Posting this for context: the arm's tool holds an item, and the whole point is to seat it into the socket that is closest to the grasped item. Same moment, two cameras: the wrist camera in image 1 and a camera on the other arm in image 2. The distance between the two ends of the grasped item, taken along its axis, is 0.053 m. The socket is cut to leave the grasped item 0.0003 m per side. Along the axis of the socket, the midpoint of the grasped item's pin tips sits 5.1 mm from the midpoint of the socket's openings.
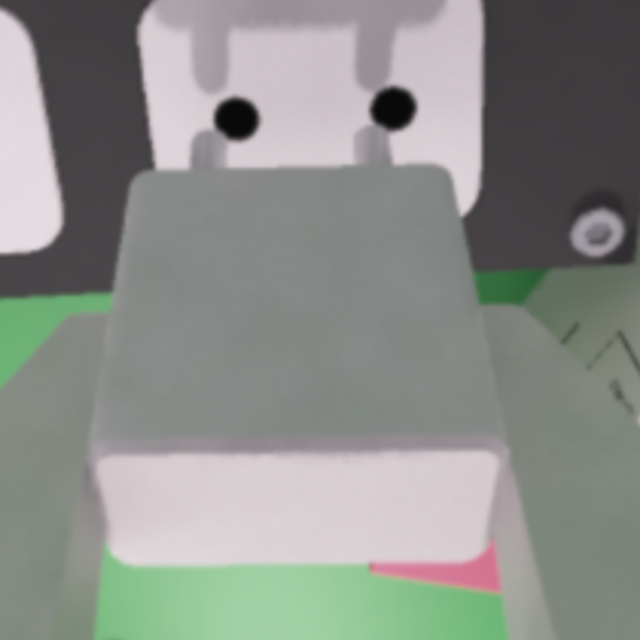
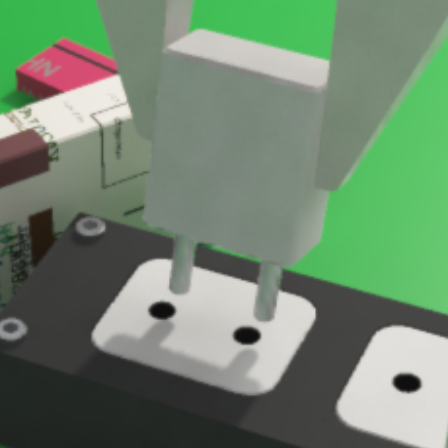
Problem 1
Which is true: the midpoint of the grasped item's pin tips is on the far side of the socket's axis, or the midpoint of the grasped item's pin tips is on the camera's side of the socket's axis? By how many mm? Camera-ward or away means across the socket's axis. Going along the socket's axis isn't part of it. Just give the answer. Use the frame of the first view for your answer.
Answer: far side, 1.3 mm
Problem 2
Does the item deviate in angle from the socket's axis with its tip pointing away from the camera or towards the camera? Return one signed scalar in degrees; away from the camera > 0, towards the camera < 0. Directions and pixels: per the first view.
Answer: -15.0
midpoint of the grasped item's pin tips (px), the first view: (290, 139)
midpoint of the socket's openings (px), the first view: (314, 114)
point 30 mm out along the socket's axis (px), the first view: (320, 214)
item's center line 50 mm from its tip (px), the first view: (296, 485)
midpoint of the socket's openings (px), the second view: (204, 322)
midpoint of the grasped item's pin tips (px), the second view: (220, 304)
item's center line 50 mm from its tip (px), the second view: (254, 70)
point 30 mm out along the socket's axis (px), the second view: (206, 206)
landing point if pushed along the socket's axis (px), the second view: (220, 323)
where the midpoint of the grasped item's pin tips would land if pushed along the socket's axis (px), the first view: (290, 125)
